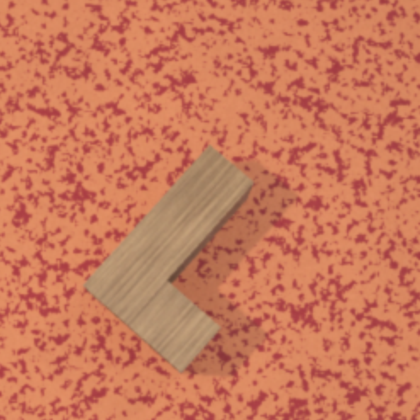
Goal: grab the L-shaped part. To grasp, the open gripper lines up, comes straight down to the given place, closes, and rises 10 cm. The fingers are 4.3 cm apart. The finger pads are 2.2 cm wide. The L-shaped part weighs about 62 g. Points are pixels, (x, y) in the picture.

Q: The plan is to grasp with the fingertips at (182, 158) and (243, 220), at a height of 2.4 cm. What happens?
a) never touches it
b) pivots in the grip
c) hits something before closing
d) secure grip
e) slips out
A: d
